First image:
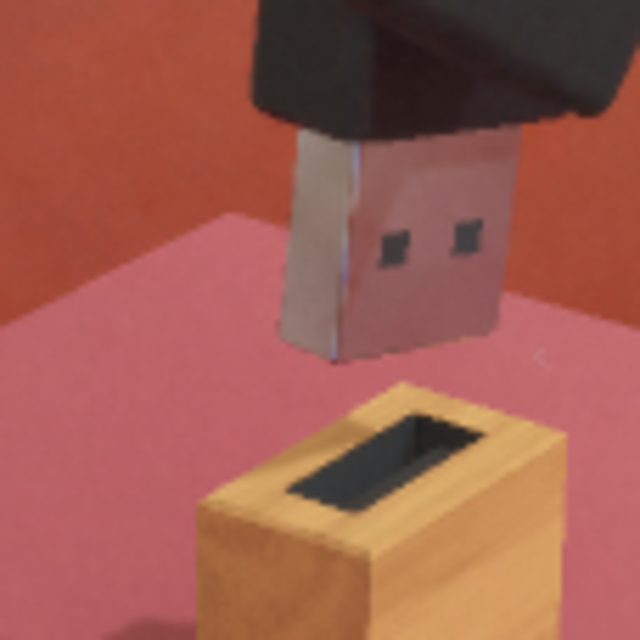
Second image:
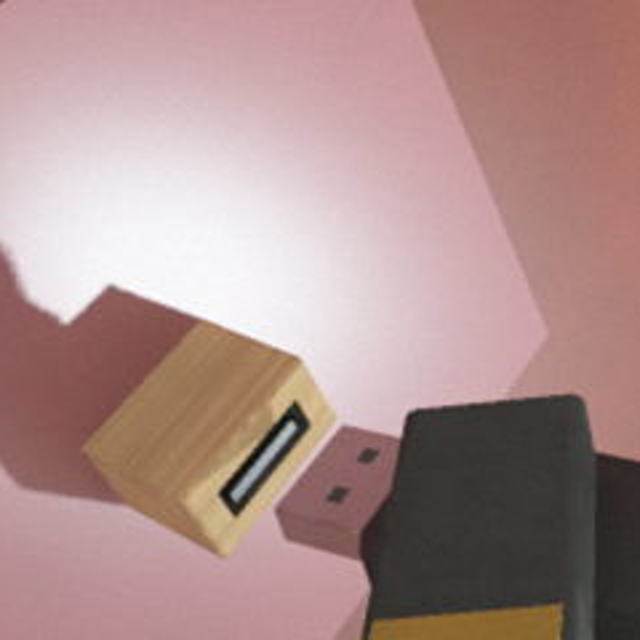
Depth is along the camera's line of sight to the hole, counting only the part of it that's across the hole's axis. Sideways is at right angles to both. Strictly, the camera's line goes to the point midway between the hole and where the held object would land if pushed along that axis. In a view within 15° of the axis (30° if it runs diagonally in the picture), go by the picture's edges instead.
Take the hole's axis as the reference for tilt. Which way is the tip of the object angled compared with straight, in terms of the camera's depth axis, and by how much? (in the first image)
Toward the camera, 7.4°
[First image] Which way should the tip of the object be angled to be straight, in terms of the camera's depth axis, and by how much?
Away from the camera, 7.4°
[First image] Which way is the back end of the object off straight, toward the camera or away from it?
Away from the camera, by 7.4°.
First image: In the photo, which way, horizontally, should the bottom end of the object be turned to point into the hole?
Right
